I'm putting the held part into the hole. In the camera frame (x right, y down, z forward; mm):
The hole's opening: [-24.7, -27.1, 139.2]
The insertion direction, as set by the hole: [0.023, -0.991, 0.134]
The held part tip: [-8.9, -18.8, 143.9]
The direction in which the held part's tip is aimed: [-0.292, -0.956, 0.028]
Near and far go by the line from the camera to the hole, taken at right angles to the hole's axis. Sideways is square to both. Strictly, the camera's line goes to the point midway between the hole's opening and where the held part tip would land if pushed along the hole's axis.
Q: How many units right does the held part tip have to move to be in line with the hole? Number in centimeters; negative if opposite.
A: -1.7
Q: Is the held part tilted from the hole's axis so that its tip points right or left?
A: left
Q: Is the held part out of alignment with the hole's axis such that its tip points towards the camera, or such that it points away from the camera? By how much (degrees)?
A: towards, 3.6°
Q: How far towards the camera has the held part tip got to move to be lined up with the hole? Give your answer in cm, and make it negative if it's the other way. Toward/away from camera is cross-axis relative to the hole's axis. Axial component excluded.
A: 0.4
